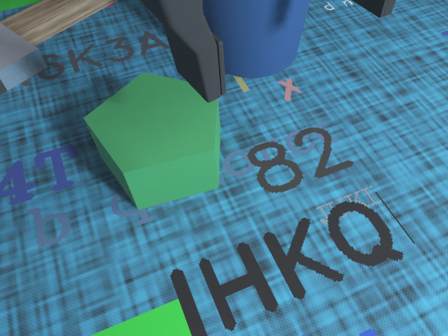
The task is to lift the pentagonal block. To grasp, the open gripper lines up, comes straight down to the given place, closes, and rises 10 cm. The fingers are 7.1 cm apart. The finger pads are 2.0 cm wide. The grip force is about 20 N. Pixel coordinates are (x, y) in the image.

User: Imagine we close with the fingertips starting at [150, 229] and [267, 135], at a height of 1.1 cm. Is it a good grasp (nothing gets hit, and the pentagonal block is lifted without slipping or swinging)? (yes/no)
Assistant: no
